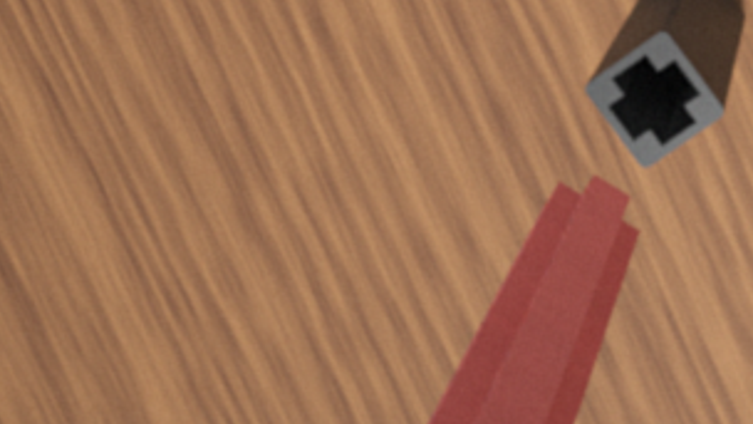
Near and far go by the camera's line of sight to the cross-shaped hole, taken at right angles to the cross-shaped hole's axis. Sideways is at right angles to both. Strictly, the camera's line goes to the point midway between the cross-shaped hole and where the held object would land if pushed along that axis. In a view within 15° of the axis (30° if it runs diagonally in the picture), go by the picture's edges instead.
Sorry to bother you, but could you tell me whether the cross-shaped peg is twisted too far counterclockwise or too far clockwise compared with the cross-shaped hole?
Counterclockwise
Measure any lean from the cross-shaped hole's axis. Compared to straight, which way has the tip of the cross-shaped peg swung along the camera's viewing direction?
Toward the camera
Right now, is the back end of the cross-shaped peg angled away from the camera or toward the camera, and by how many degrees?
Away from the camera, 2 degrees
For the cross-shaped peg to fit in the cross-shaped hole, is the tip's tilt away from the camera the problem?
No
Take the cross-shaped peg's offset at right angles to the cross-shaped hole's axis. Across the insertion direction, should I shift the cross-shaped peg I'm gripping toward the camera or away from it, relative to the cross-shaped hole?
I should shift it toward the camera.
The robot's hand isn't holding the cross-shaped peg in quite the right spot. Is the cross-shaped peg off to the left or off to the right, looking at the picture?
It's off to the left.
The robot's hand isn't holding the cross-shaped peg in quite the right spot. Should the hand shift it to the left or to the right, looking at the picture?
It should shift it to the right.
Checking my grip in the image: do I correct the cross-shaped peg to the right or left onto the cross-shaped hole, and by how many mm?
Right, 1.6 mm
